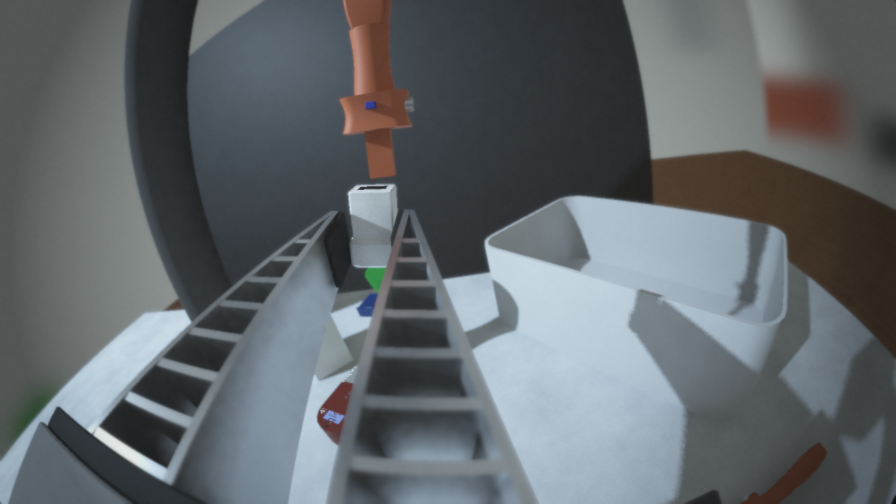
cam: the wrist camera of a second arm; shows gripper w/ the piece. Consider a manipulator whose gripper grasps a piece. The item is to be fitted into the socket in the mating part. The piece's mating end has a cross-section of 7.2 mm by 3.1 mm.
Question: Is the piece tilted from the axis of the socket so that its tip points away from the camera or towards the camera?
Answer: towards
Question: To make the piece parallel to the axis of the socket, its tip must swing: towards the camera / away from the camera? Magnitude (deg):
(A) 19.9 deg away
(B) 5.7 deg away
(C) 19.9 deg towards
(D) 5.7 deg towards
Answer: B
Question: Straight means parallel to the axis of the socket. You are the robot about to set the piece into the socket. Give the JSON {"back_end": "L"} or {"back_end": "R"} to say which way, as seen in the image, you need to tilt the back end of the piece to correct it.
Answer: {"back_end": "R"}
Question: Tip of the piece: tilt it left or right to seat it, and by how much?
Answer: Left by 3.6°
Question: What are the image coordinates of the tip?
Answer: [383, 176]
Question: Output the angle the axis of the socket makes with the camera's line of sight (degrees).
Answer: 77.4
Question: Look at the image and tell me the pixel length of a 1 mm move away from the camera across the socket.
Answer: 0.7
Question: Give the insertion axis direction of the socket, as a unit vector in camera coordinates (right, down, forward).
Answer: [0.00, 0.91, 0.41]
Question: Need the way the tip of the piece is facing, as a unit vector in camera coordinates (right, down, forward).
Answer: [0.08, 0.94, 0.33]
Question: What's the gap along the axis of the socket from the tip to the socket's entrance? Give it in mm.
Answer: 3.3 mm
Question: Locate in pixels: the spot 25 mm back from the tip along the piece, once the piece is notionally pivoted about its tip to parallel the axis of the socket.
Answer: [380, 91]
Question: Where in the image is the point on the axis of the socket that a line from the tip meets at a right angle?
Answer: [372, 176]
